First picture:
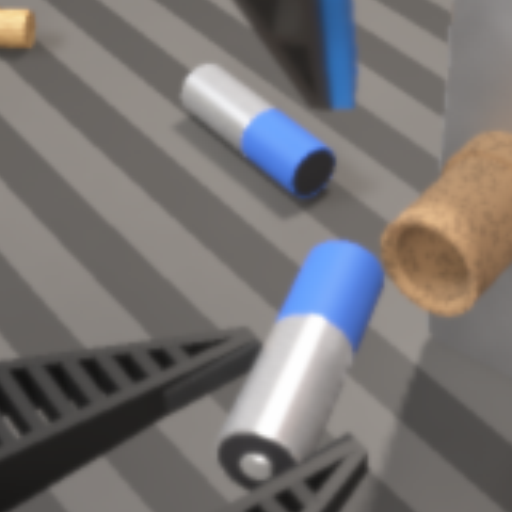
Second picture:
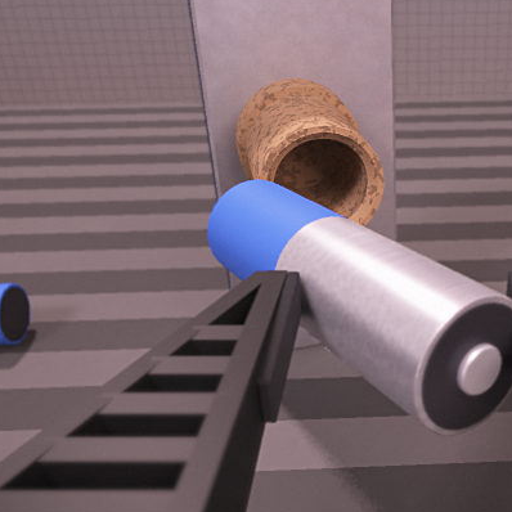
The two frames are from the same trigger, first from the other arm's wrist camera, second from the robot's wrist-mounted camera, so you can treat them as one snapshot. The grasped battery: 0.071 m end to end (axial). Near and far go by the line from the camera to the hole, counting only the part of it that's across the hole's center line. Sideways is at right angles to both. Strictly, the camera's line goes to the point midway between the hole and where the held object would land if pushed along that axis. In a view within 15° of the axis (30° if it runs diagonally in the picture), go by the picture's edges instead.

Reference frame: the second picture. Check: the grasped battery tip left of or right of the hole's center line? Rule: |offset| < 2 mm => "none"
Left
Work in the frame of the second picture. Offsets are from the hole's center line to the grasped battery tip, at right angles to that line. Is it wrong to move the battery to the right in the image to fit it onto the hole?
No
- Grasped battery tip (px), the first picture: (345, 273)
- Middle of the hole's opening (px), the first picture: (427, 268)
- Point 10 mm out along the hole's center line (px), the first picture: (406, 289)
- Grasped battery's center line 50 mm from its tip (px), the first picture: (285, 403)
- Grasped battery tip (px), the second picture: (254, 227)
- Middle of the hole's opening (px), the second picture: (323, 187)
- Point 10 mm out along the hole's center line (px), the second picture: (331, 203)
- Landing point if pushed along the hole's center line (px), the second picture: (249, 206)
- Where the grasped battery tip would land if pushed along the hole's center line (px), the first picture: (371, 248)
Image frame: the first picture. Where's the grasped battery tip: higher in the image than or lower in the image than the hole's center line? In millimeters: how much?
Higher, 13.7 mm
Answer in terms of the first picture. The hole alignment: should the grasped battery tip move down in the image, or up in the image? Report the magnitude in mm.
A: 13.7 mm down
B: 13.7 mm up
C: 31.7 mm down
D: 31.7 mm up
A
